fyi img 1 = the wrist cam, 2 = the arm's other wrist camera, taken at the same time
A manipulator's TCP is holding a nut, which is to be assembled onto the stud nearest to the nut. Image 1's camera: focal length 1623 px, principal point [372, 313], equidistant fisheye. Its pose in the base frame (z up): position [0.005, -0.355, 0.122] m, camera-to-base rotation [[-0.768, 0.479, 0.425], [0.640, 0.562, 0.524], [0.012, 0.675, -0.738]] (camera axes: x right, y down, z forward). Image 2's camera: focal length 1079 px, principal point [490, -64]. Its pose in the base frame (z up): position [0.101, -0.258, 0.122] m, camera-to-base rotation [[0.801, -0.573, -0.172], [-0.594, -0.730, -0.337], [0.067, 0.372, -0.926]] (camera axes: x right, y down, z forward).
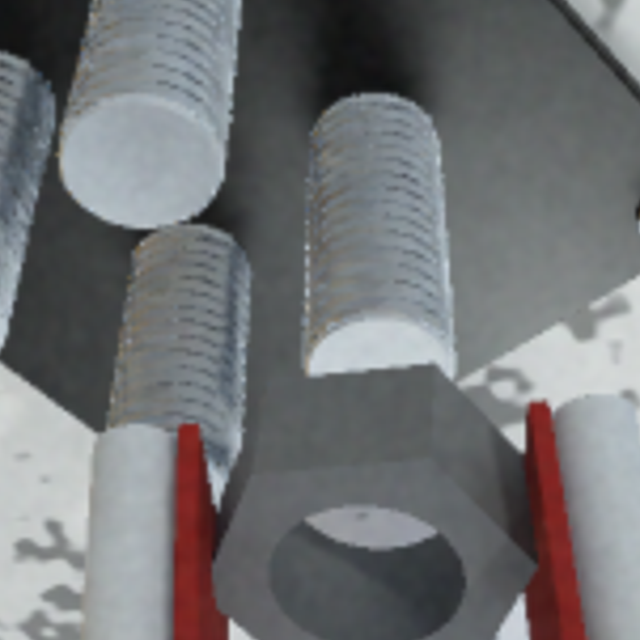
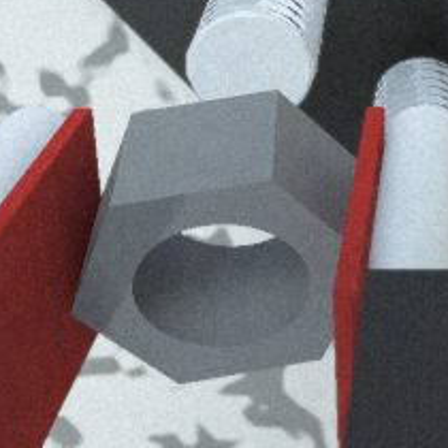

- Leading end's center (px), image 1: [375, 480]
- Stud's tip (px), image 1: [379, 371]
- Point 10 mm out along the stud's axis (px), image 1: [381, 468]
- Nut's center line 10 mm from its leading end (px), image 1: [366, 579]
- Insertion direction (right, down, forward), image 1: [-0.01, -0.67, 0.74]
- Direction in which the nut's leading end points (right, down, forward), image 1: [0.06, -0.56, 0.83]
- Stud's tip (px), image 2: [250, 69]
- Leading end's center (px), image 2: [233, 189]
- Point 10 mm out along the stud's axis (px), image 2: [233, 127]
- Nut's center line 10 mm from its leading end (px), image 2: [223, 286]
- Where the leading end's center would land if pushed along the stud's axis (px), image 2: [256, 100]
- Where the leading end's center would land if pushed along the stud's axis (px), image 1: [373, 340]
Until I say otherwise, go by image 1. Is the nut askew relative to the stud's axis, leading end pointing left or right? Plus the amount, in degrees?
4° right
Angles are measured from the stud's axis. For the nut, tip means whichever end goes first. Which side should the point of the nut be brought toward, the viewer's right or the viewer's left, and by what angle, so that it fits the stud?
The viewer's left, 4°
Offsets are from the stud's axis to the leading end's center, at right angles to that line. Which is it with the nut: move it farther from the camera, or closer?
Move it farther from the camera, 3.3 mm.
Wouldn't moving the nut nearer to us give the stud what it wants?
No
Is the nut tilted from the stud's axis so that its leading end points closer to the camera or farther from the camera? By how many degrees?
9° farther
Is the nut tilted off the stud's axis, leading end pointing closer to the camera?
No
